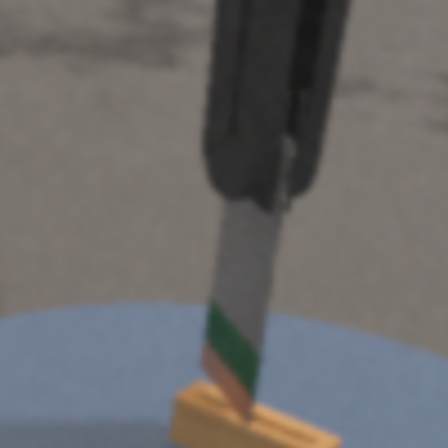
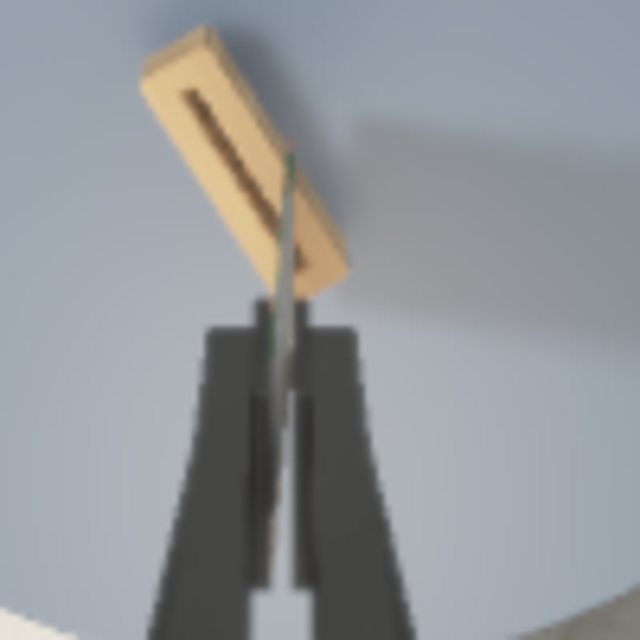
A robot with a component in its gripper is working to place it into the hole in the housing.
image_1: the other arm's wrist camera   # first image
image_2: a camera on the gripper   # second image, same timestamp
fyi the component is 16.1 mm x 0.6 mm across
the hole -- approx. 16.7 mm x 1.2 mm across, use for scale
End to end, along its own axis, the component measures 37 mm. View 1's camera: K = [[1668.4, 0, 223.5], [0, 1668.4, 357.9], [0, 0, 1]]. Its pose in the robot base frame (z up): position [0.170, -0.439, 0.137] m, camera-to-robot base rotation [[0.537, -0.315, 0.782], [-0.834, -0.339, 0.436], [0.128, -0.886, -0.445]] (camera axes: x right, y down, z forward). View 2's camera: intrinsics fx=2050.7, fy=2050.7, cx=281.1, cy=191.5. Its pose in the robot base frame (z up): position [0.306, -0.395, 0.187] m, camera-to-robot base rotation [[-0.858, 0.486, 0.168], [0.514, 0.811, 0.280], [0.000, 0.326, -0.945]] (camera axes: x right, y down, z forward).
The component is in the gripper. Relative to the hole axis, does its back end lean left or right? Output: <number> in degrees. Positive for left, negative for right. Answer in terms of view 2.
0

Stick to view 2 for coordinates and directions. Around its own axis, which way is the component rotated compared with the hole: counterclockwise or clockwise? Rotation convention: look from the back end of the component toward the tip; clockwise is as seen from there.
Clockwise

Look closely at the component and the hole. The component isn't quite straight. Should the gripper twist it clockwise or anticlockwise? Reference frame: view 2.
anticlockwise
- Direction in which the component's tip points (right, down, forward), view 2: [0.00, -0.33, 0.95]
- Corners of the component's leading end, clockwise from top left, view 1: [200, 366], [204, 366], [250, 425], [246, 426]
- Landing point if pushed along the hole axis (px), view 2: [281, 230]
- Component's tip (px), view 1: [224, 395]
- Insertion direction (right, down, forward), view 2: [0.00, -0.33, 0.95]

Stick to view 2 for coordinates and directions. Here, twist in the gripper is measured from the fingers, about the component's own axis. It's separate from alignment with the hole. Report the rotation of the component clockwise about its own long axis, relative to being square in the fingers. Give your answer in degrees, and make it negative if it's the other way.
4
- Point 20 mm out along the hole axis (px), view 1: [279, 272]
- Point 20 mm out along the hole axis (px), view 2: [240, 276]

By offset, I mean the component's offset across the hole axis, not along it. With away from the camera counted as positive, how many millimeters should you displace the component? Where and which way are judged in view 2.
-3.9 mm

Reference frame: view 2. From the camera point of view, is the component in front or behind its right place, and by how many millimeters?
Behind, 3.9 mm
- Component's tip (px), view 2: [281, 236]
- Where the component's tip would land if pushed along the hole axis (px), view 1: [223, 404]
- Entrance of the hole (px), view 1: [256, 417]
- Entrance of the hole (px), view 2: [245, 181]

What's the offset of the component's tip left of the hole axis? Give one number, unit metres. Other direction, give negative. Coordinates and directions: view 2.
-0.0029

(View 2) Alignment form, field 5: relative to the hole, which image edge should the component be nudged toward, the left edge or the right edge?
Left edge
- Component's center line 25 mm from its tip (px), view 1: [251, 212]
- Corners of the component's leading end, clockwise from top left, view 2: [285, 137], [293, 138], [278, 331], [270, 331]
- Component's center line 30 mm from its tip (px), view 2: [281, 401]
